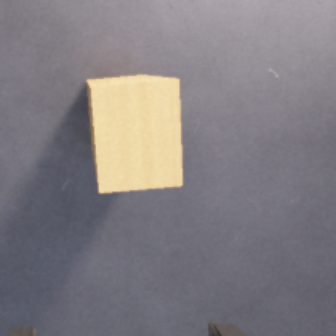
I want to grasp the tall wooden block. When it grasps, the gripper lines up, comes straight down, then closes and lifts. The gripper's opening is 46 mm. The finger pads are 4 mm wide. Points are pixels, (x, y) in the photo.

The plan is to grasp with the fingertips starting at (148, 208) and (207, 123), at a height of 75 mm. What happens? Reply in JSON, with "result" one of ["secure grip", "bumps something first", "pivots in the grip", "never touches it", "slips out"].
{"result": "slips out"}
